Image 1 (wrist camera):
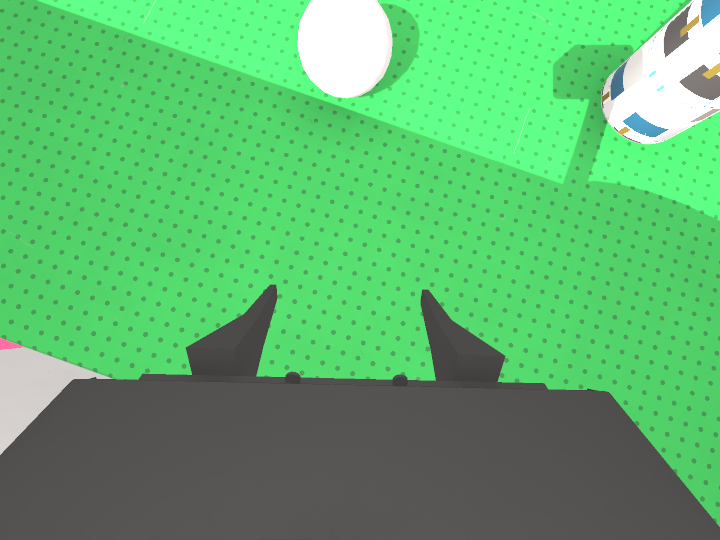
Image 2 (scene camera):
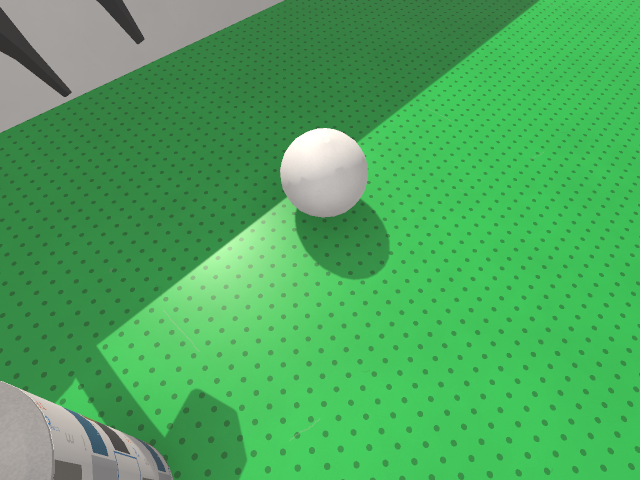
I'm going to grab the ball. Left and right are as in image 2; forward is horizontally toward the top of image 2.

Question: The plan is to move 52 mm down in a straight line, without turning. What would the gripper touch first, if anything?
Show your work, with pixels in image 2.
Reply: Path of the gripper's tip: (107, 66) to (133, 124)
Height above the table: 73 mm to 21 mm
Nothing is in the way.
Answer: Nothing
